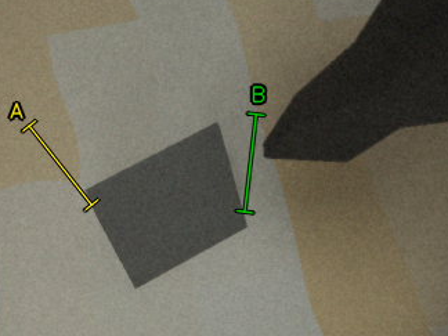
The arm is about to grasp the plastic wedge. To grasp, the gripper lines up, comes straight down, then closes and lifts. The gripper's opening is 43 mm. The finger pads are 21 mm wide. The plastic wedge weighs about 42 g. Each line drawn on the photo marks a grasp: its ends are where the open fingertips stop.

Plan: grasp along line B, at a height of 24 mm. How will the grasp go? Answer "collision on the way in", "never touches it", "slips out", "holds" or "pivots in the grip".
slips out
